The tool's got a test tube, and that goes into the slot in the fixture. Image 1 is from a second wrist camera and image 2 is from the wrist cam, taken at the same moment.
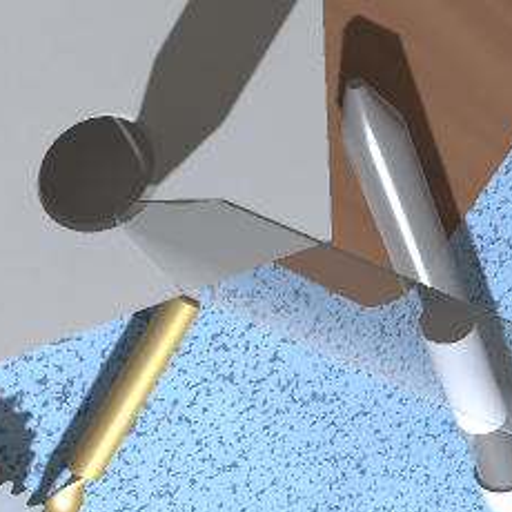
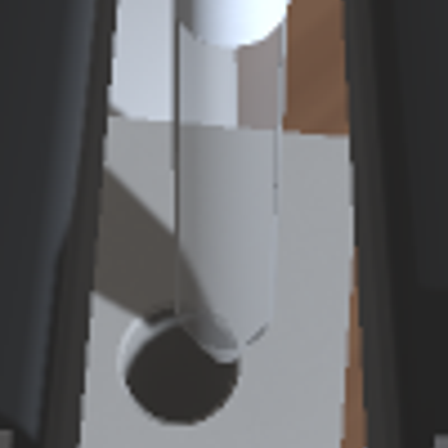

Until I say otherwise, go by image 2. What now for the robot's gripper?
Swing the test tube's tail end 16 degrees toward the bottom of the picture, pivoting on its tip. Move the test tube 3.9 mm left and 0.8 mm toward the bottom of the picture. Then guide it straight in.
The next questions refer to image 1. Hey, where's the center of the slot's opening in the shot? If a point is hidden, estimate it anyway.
[102, 174]
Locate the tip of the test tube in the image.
[124, 213]
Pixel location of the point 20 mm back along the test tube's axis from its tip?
[342, 305]
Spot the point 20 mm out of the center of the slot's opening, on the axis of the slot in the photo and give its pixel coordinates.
[271, 305]
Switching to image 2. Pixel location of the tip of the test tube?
[224, 352]
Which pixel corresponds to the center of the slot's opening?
[178, 362]
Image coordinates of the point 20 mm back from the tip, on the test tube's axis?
[226, 221]
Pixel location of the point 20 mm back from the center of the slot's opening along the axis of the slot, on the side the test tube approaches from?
[179, 299]
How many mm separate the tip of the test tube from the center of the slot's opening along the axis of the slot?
0.5 mm
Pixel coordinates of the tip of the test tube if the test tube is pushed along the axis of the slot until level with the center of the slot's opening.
[224, 353]
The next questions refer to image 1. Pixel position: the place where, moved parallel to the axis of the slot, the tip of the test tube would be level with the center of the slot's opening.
[120, 210]
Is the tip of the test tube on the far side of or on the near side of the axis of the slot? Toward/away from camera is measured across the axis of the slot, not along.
Far side
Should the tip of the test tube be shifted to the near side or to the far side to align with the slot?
Near side
